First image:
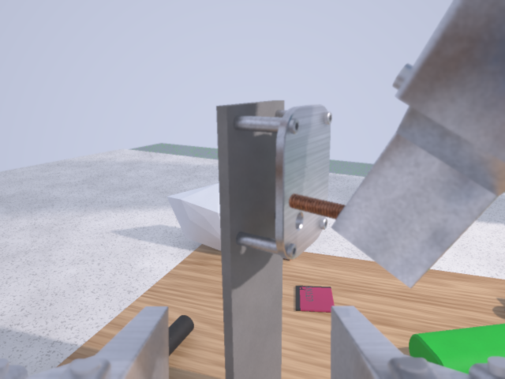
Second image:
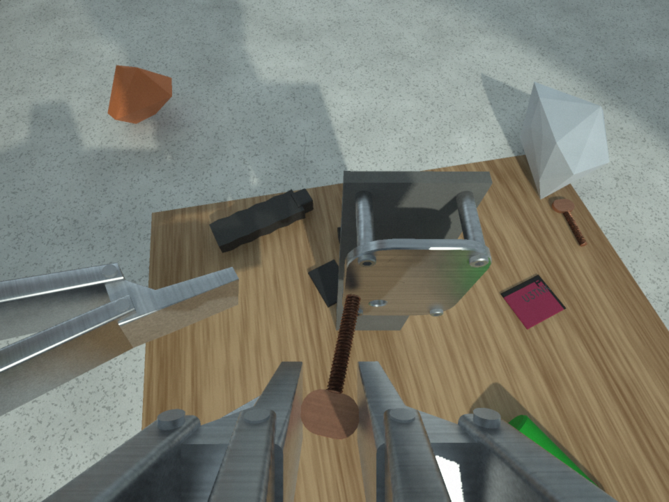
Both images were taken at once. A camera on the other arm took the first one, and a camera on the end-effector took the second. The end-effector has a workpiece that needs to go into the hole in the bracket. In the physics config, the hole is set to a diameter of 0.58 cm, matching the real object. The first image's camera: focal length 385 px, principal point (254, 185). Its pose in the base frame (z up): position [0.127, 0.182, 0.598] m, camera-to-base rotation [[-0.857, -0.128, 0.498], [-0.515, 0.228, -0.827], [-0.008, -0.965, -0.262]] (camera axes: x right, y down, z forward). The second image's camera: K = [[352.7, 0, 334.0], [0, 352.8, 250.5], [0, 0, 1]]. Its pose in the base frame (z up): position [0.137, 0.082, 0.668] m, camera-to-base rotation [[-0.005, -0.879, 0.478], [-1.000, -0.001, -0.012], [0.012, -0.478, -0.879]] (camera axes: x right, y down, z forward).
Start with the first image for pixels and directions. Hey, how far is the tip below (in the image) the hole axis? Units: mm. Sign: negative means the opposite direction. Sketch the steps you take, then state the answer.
Tip at (292, 200), hole at (299, 221)
Gap along the axis ≈ 1.6 mm
Pushed straight in, it lands at (288, 199)
Its miss has a component of 19.0 px toward the top of the picture
Scale that way ≈ 2.96 px/mm
Offset = 19.0 / 2.96 = 6.4 mm
Answer: -6.4
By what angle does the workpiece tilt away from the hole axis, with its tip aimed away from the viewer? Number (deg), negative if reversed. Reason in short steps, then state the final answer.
If it were straight, the workpiece would be seen about 66° from end-on
It's seen about 54° from end-on
Its back end leans 66 - 54 = 12° toward the viewer, so its tip points away from the viewer
Answer: +12
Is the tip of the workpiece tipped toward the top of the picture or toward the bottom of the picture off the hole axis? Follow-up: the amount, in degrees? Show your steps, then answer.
Tip at (292, 200)
10 mm back along its center line: (318, 207)
If it were straight, that would be at (322, 205)
The difference has a component of 2.2 px toward the bottom of the picture
At about 3.25 px/mm, that's 2.2 / 3.25 = 0.7 mm
Its back end leans asin(0.7 / 10) = 4° that way, so its tip points toward the top of the picture
Answer: 4° up
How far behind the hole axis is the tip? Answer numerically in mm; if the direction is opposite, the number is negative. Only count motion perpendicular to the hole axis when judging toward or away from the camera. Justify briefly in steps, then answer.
The first image: tip at (292, 200), hole at (299, 221)
The second image: tip at (353, 296), hole at (378, 303)
Let g be the gap along the axis, d the offset away from the first image's camera, and s the offset downward in the first image
s ≈ -6.4 mm
In the first image it looks -3.3 mm out along the axis: 0.92 g + 0.38 d + 0.01 s = -3.3
In the second image it looks -7.7 mm across the axis (right is positive): 0.88 d - 0.48 s = -7.7
Solving: g = 1.5 mm, d = -12.2 mm
Answer: -12.2
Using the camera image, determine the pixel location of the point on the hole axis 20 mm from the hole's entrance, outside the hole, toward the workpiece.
(355, 231)
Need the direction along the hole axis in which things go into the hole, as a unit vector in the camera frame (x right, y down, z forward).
[-0.86, -0.13, 0.50]
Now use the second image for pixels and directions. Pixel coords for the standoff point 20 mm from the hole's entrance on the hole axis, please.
(382, 362)
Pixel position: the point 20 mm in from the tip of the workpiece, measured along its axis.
(341, 359)
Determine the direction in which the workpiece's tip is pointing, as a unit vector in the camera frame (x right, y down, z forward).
[0.21, -0.85, 0.48]
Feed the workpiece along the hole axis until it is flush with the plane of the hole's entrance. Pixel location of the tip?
(353, 292)
